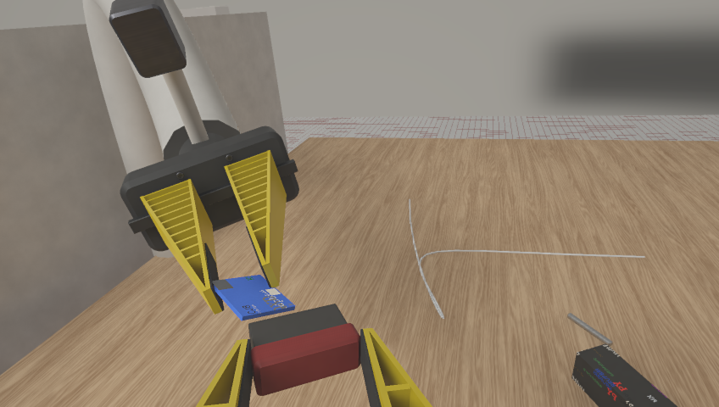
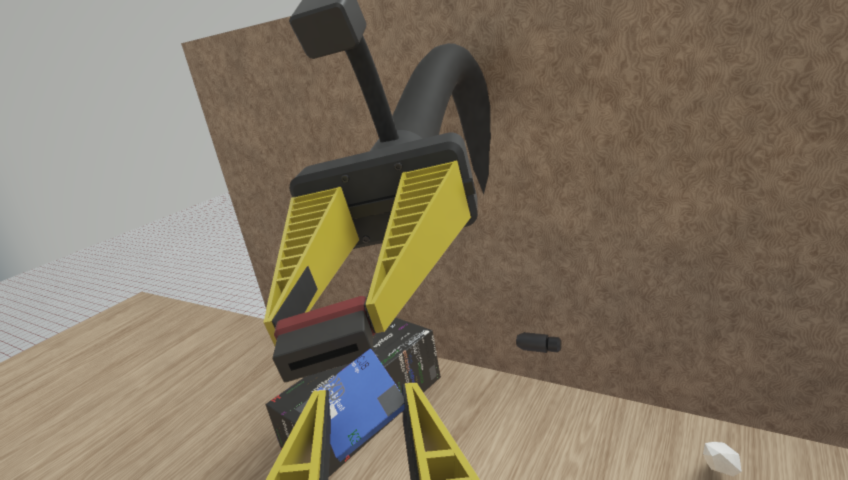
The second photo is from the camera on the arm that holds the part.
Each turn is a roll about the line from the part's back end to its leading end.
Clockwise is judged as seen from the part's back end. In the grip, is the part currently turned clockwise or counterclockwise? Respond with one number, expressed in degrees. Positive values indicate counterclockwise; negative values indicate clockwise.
30
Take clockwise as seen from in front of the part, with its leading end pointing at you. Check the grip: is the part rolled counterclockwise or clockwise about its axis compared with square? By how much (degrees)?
30° clockwise
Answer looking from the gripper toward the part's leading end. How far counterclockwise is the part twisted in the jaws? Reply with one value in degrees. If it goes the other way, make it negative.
30
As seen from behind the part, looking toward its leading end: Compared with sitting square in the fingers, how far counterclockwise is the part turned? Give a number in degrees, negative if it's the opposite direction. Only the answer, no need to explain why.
30
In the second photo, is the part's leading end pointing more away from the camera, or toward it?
Away
